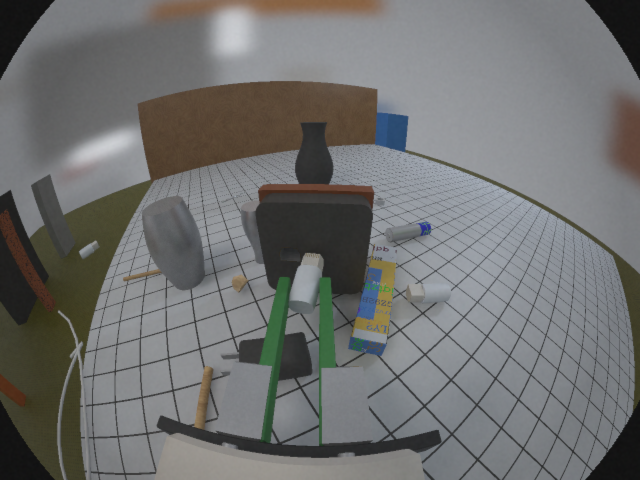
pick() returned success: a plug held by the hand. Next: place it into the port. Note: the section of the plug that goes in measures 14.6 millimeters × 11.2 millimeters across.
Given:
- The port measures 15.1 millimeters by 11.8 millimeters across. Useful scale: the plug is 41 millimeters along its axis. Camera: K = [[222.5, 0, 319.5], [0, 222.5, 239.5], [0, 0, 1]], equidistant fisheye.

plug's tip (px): (313, 258)
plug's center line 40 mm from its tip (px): (301, 306)
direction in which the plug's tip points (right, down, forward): [0.16, -0.65, 0.74]
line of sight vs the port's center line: 39°
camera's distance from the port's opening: 16.4 cm
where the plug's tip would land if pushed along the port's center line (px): (313, 256)

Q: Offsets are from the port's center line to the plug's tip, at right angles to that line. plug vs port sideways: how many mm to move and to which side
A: 17.2 mm, left

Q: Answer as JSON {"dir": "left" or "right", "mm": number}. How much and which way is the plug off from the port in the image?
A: {"dir": "right", "mm": 17.2}

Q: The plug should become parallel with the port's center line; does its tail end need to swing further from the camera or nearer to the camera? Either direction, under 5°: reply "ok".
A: nearer

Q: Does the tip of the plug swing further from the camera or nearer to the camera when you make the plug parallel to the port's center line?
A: further

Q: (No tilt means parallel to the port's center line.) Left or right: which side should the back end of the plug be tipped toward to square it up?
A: Right

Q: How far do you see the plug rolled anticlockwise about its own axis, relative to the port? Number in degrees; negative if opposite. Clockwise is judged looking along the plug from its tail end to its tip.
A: 0
